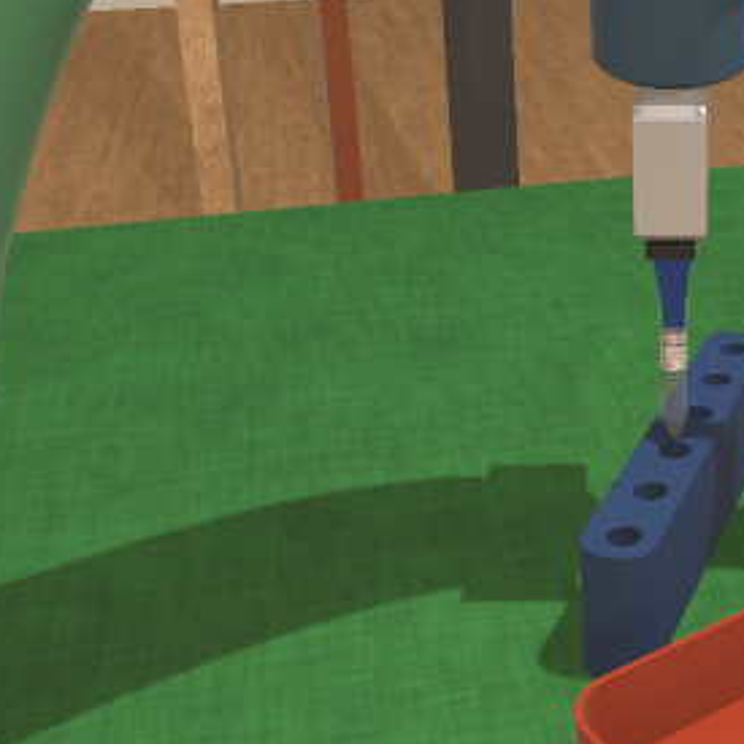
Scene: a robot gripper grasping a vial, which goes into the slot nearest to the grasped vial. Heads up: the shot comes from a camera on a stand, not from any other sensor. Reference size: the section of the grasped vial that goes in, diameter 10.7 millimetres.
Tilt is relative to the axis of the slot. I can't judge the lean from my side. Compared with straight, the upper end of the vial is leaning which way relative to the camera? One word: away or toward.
away
